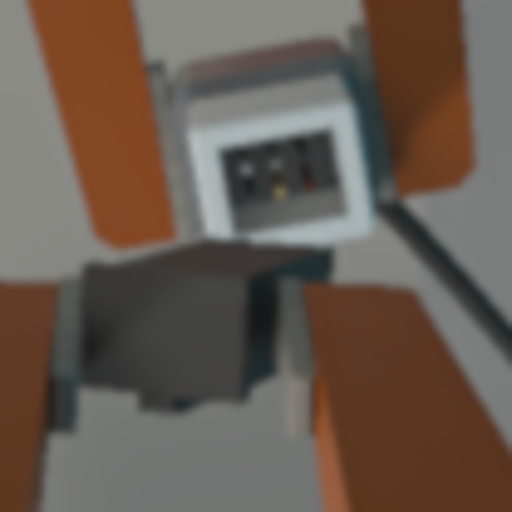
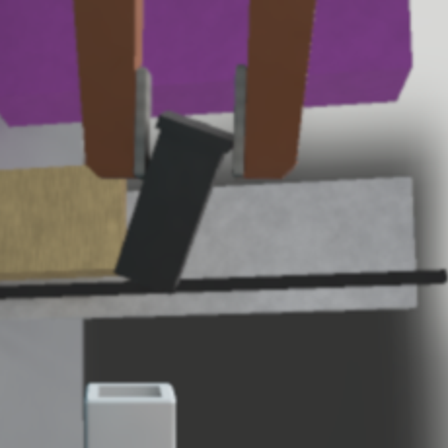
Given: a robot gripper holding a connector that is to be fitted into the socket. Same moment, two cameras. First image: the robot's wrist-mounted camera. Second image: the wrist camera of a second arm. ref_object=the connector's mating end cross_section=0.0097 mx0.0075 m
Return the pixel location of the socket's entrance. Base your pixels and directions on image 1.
(283, 182)
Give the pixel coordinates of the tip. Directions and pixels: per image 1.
(271, 291)
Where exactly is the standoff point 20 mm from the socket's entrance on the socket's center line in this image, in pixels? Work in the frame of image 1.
(299, 246)
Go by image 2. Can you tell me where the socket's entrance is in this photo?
(129, 391)
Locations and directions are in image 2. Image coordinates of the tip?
(146, 279)
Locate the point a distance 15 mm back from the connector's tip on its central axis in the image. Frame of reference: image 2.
(176, 190)
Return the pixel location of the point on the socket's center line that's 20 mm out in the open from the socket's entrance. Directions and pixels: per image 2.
(129, 265)
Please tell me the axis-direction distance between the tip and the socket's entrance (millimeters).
18
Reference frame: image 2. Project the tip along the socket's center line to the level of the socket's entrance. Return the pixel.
(145, 386)
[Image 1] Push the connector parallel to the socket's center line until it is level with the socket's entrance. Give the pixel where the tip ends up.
(260, 230)
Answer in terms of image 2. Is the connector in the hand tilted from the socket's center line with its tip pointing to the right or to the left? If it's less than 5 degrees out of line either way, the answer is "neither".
Left
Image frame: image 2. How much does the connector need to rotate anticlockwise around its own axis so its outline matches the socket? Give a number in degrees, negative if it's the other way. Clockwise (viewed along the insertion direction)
11
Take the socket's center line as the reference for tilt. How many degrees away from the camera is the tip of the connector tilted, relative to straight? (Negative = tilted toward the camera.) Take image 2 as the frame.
13°
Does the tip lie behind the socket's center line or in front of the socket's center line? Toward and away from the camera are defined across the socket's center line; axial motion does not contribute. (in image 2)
Behind
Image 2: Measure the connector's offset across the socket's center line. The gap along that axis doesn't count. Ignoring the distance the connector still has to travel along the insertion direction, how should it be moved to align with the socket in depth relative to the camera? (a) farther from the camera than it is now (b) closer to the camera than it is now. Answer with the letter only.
b
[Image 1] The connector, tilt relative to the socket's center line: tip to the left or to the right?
Right
